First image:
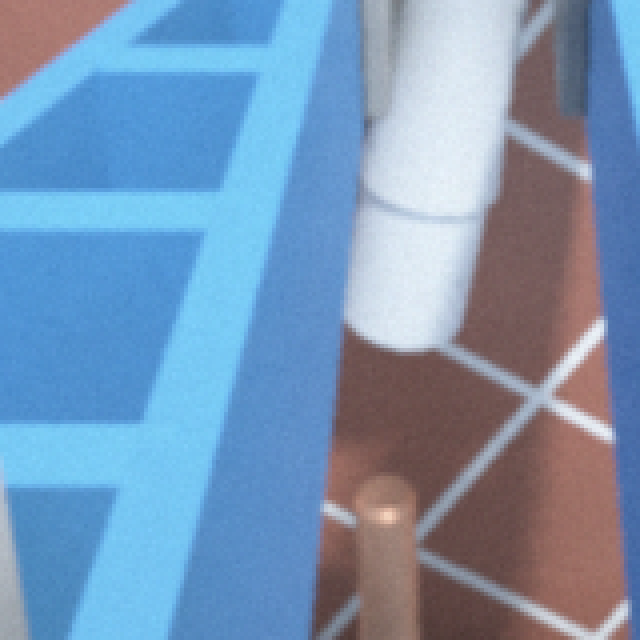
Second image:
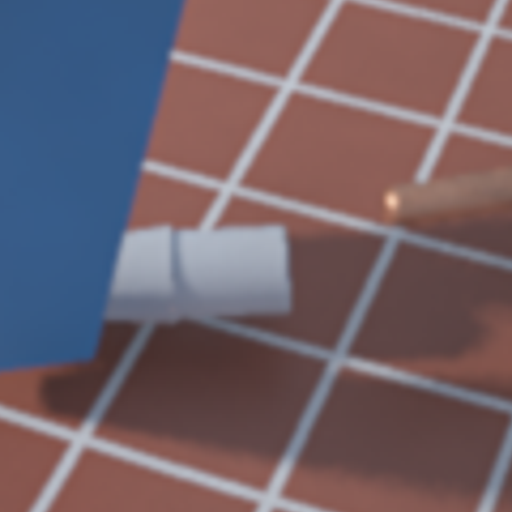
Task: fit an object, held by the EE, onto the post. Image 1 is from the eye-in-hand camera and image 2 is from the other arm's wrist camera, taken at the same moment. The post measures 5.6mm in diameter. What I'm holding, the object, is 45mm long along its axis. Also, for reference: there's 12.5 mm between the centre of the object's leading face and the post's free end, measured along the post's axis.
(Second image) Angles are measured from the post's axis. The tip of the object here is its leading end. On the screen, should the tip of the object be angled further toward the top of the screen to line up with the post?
Yes

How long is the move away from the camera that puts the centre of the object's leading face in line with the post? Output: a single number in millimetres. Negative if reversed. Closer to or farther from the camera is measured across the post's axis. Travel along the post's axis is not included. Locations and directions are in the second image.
-8

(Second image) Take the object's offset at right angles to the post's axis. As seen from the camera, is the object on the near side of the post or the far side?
far

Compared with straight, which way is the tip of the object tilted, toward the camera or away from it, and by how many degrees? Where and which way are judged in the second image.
Toward the camera, 10°

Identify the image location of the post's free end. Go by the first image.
(384, 492)

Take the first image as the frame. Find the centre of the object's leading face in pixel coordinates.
(400, 312)

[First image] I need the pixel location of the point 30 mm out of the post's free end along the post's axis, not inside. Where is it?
(375, 220)

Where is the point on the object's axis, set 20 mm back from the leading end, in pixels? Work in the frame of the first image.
(438, 128)

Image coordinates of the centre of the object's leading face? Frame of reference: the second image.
(287, 269)

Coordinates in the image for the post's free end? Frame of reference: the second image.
(386, 208)

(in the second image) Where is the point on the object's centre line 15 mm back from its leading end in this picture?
(174, 274)

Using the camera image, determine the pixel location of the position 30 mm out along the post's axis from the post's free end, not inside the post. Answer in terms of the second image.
(158, 242)

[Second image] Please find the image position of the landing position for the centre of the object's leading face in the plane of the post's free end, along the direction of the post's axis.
(378, 254)

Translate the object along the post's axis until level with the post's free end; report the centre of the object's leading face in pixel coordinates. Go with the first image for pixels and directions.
(403, 415)

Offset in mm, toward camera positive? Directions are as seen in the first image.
-10 mm
